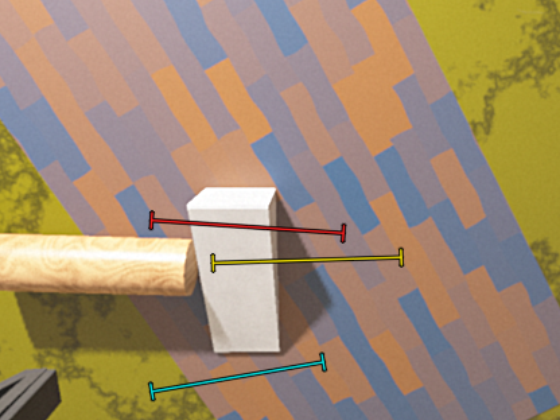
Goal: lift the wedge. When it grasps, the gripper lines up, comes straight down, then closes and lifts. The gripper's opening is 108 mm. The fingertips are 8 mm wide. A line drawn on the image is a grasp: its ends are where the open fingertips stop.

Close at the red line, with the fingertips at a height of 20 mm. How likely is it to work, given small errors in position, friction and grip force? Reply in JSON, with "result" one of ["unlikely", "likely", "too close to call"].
{"result": "likely"}
